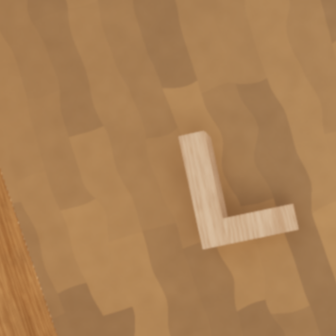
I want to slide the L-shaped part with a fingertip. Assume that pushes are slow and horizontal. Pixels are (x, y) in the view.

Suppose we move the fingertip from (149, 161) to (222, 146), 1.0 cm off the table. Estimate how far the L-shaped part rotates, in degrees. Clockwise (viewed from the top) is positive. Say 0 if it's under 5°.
31
